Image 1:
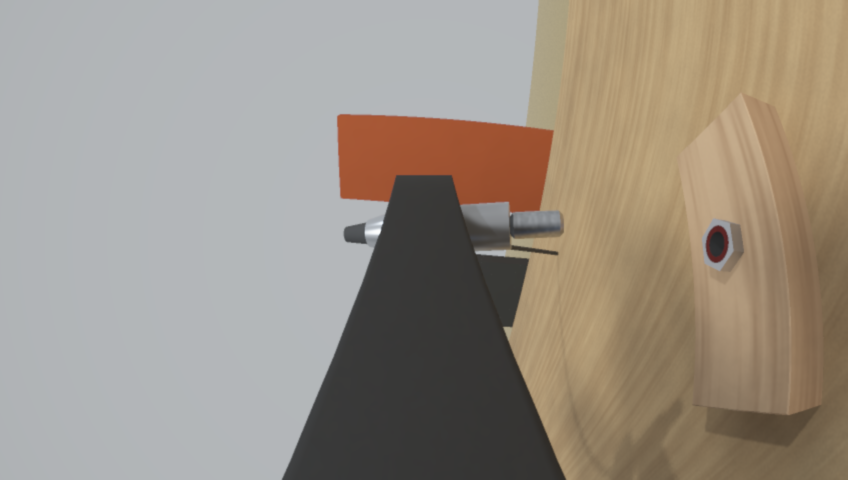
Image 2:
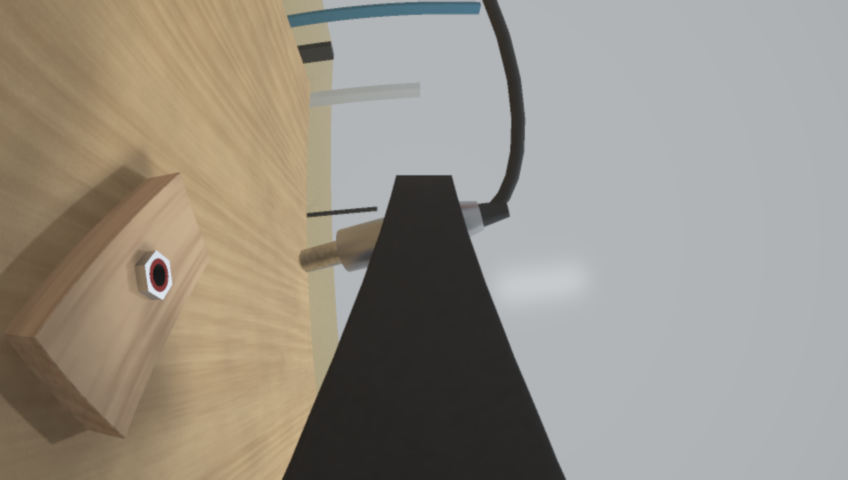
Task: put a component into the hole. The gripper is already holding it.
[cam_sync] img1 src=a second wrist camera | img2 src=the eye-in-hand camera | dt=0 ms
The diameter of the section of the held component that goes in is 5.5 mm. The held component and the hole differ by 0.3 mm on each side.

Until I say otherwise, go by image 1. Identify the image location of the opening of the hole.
(716, 244)
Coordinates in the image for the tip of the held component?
(563, 223)
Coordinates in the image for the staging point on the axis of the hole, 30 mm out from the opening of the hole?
(613, 231)
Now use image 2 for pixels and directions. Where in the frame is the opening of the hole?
(159, 275)
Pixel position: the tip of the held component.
(302, 261)
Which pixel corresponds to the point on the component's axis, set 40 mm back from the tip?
(472, 217)
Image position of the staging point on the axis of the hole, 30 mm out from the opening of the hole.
(256, 268)
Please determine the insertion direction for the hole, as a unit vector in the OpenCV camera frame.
[-0.99, 0.08, -0.07]
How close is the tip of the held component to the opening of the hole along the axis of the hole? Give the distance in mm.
42 mm
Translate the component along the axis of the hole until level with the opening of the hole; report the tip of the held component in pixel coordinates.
(160, 272)
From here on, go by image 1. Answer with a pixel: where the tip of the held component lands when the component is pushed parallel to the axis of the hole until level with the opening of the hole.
(715, 241)
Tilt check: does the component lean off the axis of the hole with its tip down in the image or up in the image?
up
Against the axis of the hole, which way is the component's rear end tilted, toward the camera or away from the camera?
away
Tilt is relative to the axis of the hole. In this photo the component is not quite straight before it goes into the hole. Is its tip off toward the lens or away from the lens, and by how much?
Toward the lens, 11°
